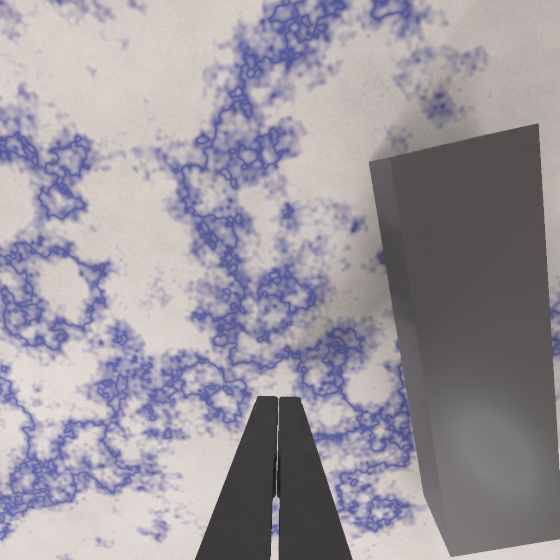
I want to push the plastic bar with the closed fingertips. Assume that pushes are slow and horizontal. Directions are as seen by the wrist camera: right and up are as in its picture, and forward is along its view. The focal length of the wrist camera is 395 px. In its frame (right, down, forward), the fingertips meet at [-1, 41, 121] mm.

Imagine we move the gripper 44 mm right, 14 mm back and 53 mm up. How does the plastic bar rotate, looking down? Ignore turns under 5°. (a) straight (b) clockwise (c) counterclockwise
b
